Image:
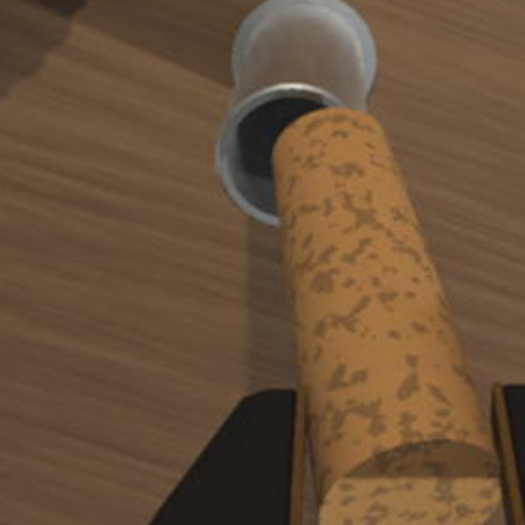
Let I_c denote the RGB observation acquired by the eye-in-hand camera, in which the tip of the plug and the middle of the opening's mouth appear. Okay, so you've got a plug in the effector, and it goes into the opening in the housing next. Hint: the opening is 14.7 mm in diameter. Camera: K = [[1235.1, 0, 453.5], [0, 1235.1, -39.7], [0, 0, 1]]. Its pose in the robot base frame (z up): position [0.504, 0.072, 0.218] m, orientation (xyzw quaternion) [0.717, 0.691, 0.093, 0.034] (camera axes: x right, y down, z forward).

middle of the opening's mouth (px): (291, 158)
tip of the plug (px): (330, 154)
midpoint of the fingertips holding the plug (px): (399, 401)
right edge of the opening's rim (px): (355, 162)
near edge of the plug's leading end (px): (339, 107)
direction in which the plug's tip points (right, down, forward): [-0.24, -0.52, 0.82]
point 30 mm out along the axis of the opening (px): (278, 267)
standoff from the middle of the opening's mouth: 9.0 mm
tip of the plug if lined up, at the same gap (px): (288, 186)
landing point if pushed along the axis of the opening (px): (331, 128)

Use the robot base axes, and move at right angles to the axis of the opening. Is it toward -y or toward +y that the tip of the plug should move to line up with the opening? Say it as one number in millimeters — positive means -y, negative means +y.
+4.7

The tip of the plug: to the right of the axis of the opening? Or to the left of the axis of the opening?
right

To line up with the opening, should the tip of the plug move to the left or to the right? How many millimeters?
4.2 mm left

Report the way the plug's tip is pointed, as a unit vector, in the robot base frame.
[-0.37, -0.15, -0.92]

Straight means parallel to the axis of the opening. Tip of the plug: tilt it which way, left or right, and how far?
11° to the right

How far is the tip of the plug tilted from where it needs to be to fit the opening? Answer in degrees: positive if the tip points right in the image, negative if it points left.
-11°

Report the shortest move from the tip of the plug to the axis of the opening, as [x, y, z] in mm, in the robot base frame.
[3.3, -4.7, 0.0]

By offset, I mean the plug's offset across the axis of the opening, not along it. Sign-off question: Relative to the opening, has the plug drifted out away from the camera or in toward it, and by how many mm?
In toward the camera, 3.9 mm

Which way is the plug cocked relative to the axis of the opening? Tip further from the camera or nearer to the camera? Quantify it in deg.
21° nearer

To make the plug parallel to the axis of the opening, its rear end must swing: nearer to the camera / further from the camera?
nearer

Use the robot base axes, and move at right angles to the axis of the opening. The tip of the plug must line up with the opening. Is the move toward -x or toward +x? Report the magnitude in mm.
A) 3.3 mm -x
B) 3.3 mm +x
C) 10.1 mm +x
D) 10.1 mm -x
B
